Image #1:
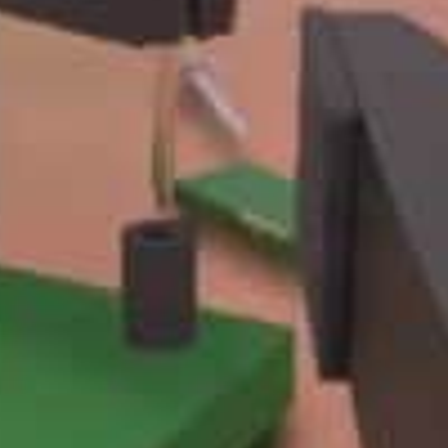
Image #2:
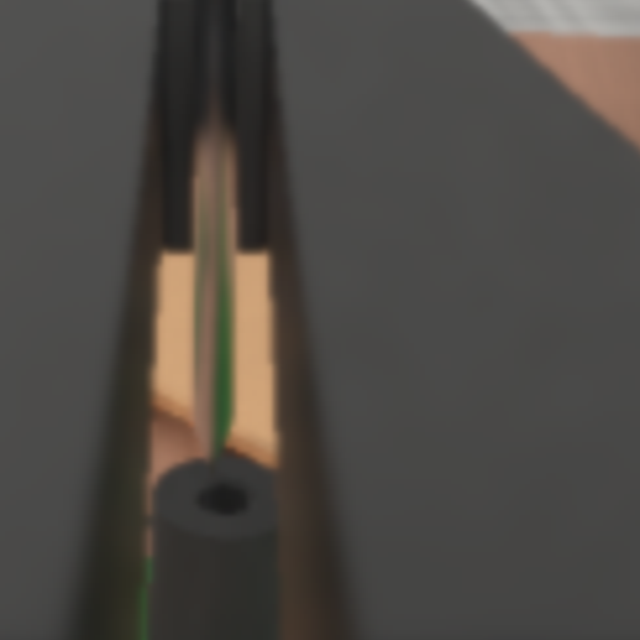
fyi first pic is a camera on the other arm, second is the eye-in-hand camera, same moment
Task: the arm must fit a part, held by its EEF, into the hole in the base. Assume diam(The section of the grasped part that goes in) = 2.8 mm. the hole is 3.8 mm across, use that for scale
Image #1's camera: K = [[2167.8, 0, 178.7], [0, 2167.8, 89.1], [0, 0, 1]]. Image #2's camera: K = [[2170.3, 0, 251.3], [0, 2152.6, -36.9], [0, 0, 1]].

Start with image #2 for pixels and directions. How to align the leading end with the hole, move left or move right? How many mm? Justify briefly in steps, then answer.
Leading end at (213, 474), hole at (224, 495)
Gap along the axis ≈ 2.2 mm
Pushed straight in, it lands at (211, 502)
Its miss has a component of 12.5 px left
Scale that way ≈ 14.76 px/mm
Offset = 12.5 / 14.76 = 0.8 mm
Final answer: Right, 0.8 mm
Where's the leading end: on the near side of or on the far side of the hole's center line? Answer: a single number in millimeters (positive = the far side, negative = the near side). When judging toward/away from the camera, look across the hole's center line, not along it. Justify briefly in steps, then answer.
Image #2: leading end at (213, 474), hole at (224, 495)
Image #1: leading end at (161, 213), hole at (159, 233)
Let g be the gap along the axis, d the offset away from image #2's camera, and s the offset to the right in image #2
s ≈ -0.9 mm
In image #2 it looks 1.4 mm out along the axis: 0.84 g + 0.55 d = 1.4
In image #1 it looks 2.5 mm out along the axis: 0.93 g - 0.31 d - 0.2 s = 2.5
Solving: g = 2.2 mm, d = -0.8 mm
Final answer: -0.8
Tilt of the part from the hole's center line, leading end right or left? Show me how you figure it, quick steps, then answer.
Leading end at (213, 474)
30 mm back along its center line: (215, 59)
If it were straight, that would be at (234, 63)
The difference has a component of 18.9 px left
At about 15.94 px/mm, that's 18.9 / 15.94 = 1.2 mm
Its tail end leans asin(1.2 / 30) = 2° that way, so its leading end points right
Final answer: Right
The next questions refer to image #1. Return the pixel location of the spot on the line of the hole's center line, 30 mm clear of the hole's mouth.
(158, 6)
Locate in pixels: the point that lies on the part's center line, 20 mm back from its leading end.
(167, 64)
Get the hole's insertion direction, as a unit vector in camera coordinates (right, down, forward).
[0.00, 0.95, 0.31]
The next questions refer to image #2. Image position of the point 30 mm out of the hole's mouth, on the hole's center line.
(246, 91)
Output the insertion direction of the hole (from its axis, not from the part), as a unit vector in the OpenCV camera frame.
[-0.05, 0.94, 0.33]
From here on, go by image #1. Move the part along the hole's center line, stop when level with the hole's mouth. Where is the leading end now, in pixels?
(161, 229)
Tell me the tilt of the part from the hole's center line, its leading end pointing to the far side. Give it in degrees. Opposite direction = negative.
0
